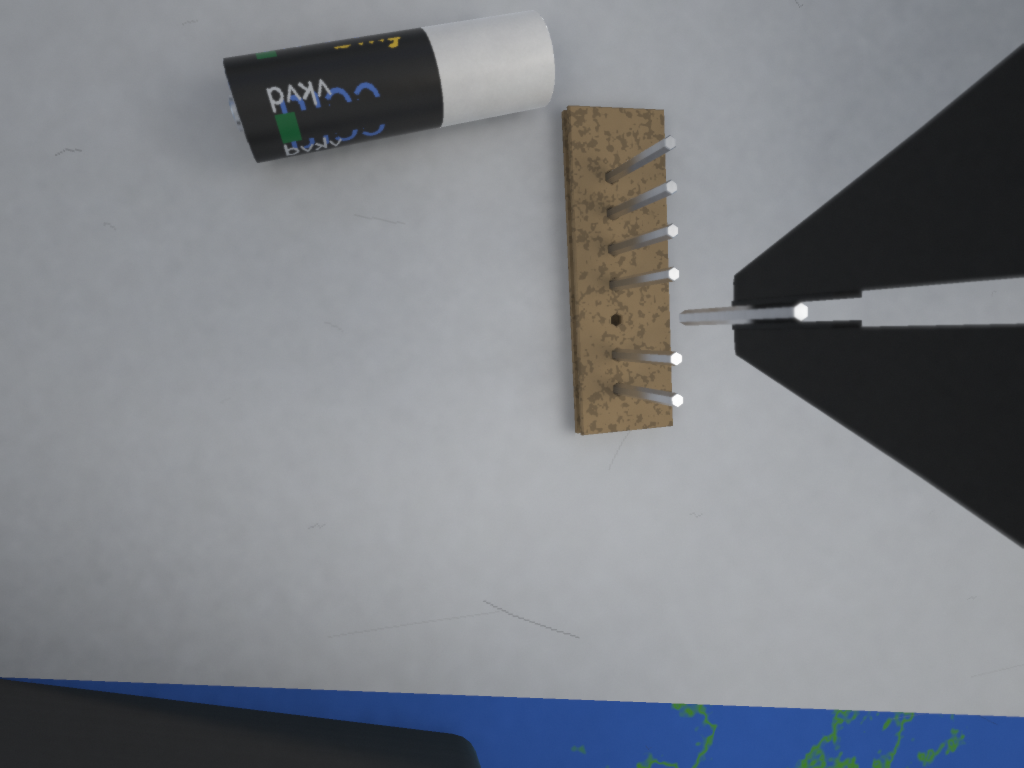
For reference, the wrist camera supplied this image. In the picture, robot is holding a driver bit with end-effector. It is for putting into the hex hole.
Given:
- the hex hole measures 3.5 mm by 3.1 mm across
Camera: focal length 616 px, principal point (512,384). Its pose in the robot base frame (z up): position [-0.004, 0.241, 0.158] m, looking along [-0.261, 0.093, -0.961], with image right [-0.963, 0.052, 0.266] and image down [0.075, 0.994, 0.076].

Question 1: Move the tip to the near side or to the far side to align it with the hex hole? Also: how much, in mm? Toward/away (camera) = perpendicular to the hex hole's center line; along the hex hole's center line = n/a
1.9 mm to the far side
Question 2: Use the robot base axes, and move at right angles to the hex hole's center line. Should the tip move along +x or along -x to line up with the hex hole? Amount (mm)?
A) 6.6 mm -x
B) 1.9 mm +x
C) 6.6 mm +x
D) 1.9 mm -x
D
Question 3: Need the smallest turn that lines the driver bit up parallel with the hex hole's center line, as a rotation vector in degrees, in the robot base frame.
[0, 0, 0]
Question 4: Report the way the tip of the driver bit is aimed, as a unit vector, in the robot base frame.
[0.00, 0.00, -1.00]
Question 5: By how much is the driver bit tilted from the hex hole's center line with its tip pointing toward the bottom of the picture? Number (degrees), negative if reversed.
0
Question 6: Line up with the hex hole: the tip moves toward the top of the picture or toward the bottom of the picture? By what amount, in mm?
0.4 mm up
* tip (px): (684,317)
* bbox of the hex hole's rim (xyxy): [611, 313, 622, 326]
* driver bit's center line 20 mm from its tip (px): (744,314)
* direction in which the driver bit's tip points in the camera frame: [-0.27, -0.08, 0.96]
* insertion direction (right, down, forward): [-0.27, -0.08, 0.96]
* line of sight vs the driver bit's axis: 31°
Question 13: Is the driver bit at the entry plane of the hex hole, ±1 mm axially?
no
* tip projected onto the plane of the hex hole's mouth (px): (610,321)
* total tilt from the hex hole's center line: 0°
